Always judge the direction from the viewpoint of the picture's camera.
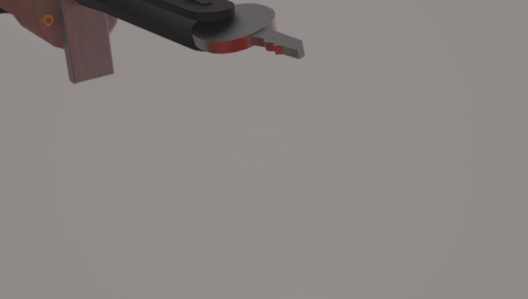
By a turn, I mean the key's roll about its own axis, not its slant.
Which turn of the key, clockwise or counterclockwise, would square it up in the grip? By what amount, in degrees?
clockwise, 13°
